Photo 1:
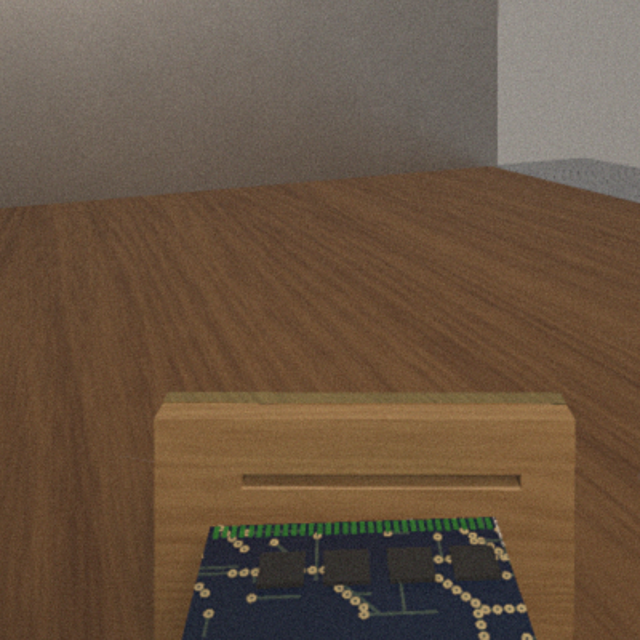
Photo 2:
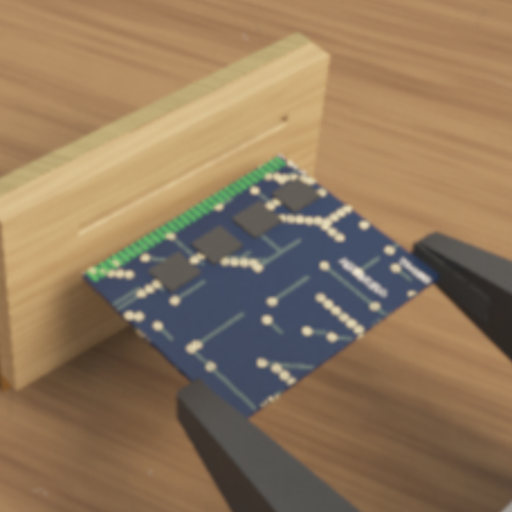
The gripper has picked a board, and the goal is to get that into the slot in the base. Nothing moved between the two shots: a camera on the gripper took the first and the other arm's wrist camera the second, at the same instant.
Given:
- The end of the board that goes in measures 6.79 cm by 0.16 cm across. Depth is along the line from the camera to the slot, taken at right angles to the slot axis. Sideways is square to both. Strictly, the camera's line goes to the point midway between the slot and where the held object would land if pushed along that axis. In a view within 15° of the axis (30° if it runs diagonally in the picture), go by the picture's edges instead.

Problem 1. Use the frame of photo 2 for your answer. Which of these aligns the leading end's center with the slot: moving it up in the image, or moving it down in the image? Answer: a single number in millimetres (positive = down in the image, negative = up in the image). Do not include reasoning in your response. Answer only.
-8.6

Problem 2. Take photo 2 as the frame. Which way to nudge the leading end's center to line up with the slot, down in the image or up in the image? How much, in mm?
Up, 8.6 mm

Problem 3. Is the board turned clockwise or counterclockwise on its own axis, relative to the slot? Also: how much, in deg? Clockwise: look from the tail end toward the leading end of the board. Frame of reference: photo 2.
Counterclockwise, 0.2°

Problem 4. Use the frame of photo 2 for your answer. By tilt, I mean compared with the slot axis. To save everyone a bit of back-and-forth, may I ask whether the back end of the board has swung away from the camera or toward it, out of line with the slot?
Away

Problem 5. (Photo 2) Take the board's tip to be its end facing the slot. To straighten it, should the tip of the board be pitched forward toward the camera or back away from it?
The tip should be pitched back away from the camera.
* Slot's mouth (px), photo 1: [381, 482]
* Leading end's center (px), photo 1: [353, 524]
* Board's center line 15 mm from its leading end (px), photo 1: [356, 575]
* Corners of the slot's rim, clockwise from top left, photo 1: [242, 475], [520, 476], [519, 488], [242, 487]
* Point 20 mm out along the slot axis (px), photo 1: [383, 541]
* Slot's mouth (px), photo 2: [188, 171]
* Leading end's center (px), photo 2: [184, 212]
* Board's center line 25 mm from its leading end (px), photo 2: [252, 270]
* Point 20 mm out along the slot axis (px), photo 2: [239, 215]
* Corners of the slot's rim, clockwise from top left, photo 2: [79, 224], [287, 115], [286, 123], [79, 233]
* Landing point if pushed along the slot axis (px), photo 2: [167, 197]
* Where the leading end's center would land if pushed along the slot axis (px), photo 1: [354, 503]

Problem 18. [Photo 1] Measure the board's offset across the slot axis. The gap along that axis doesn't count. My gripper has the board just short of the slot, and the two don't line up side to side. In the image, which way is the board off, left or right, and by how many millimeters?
Left, 6.7 mm

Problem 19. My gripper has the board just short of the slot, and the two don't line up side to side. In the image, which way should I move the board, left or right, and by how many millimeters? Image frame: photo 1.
Right, 6.7 mm
